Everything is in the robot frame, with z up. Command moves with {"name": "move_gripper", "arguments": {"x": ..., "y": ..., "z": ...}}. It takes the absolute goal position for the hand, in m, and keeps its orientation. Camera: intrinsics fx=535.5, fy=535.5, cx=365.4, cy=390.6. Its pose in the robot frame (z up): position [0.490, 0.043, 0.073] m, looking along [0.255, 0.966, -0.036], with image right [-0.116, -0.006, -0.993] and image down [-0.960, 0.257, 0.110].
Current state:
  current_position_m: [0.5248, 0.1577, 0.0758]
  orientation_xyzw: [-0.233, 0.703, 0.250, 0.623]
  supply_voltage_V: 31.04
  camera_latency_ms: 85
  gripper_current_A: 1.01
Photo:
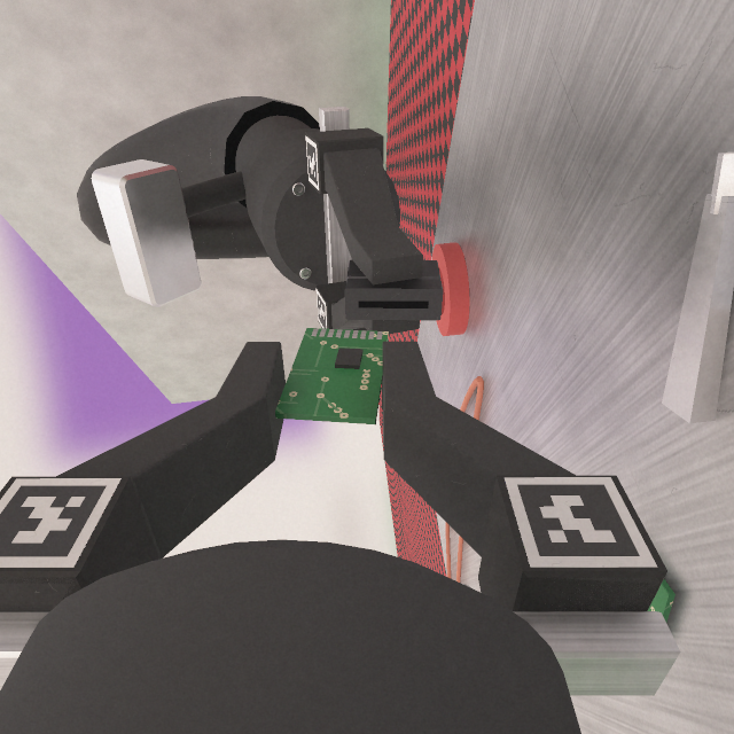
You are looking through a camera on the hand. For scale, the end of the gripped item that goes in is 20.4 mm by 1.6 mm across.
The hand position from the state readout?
[0.5248, 0.1577, 0.0758]
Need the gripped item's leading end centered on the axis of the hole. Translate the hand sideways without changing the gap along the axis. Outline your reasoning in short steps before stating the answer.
Now at [0.5248, 0.1577, 0.0758]
Move by [-0.0065, 0.0056, -0.0112]
x: 0.5248 - 0.0065 = 0.5183
y: 0.1577 + 0.0056 = 0.1633
z: 0.0758 - 0.0112 = 0.0646
Final answer: {"name": "move_gripper", "arguments": {"x": 0.5183, "y": 0.1633, "z": 0.0646}}
